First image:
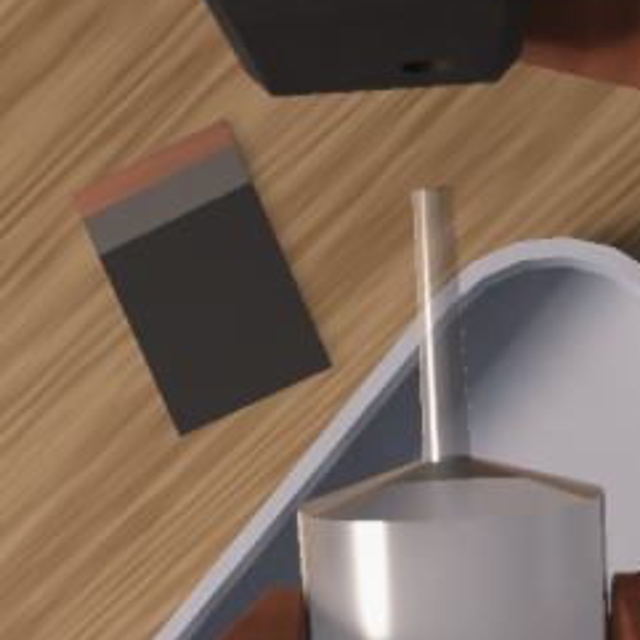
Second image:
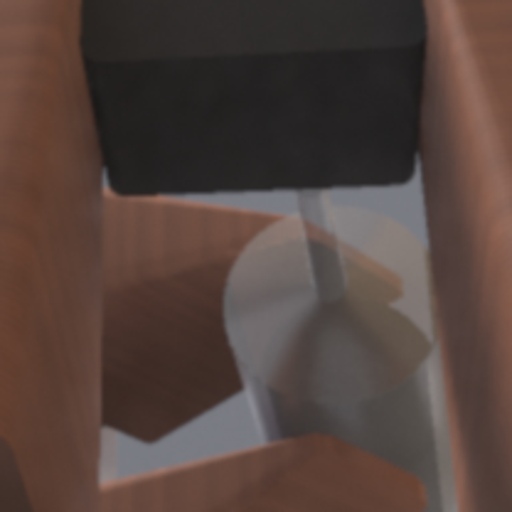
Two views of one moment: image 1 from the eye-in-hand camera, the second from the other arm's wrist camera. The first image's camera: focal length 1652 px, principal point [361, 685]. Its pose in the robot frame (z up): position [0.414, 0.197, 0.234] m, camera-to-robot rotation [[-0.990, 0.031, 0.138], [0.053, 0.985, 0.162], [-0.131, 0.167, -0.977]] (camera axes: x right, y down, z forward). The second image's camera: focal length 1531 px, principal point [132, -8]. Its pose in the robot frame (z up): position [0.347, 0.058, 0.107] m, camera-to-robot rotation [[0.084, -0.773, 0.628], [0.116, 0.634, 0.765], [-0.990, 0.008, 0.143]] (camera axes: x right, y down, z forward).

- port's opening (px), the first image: [425, 66]
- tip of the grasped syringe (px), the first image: [432, 189]
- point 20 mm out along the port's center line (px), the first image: [438, 351]
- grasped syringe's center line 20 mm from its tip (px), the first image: [448, 466]
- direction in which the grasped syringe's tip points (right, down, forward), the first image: [-0.07, -0.97, -0.24]
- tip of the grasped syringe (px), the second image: [310, 185]
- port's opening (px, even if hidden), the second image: [309, 133]
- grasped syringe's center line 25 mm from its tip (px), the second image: [335, 312]
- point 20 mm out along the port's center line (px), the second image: [310, 245]
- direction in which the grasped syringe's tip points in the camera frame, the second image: [-0.19, -0.64, -0.75]
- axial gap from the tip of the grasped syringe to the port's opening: 8 mm
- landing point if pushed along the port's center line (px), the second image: [309, 134]
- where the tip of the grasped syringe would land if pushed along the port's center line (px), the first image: [427, 66]
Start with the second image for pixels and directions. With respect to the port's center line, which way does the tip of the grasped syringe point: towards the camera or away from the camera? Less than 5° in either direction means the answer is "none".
none
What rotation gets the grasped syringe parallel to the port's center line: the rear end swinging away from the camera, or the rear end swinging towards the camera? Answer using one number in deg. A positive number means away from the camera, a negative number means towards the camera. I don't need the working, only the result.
0
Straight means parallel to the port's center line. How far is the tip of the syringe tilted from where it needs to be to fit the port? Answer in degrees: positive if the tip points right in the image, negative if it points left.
-6°
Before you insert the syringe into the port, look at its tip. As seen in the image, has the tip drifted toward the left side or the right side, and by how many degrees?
The left side, 6 degrees
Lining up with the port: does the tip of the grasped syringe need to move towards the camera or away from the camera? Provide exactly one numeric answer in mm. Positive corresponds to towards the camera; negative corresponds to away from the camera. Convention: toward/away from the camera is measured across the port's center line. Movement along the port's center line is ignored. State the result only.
0
